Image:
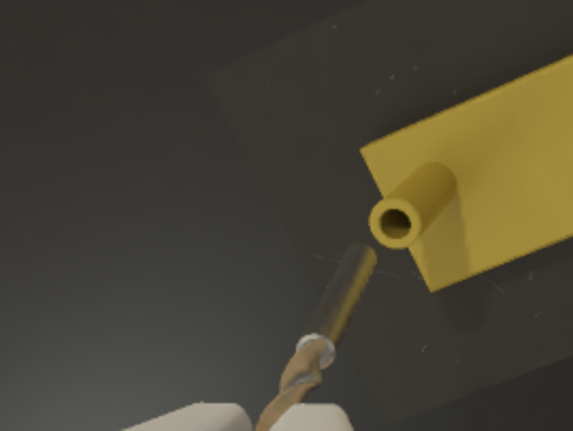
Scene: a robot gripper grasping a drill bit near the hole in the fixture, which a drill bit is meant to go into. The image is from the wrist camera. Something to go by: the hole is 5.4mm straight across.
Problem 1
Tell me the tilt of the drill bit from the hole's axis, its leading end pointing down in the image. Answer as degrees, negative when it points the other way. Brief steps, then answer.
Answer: Leading end at (361, 256)
30 mm back along its center line: (320, 342)
If it were straight, that would be at (287, 330)
The difference has a component of 12.0 px down in the image
At about 7.3 px/mm, that's 12.0 / 7.3 = 1.6 mm
Its back end leans asin(1.6 / 30) = 3° that way, so its leading end points up in the image
Final answer: -3

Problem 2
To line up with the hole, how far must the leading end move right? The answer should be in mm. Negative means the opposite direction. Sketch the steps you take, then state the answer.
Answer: Leading end at (361, 256), hole at (394, 224)
Gap along the axis ≈ 20.0 mm
Pushed straight in, it lands at (397, 220)
Its miss has a component of 3.1 px right
Scale that way ≈ 5.74 px/mm
Offset = 3.1 / 5.74 = 0.5 mm
Final answer: -0.5

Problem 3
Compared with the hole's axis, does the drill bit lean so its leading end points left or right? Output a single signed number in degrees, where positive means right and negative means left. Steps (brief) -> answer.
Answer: Leading end at (361, 256)
30 mm back along its center line: (320, 342)
If it were straight, that would be at (287, 330)
The difference has a component of 30.6 px right
At about 7.57 px/mm, that's 30.6 / 7.57 = 4.0 mm
Its back end leans asin(4.0 / 30) = 8° that way, so its leading end points left
Final answer: -8
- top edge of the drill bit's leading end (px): (360, 245)
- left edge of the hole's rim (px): (379, 223)
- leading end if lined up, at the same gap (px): (357, 261)
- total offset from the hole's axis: 0.9 mm
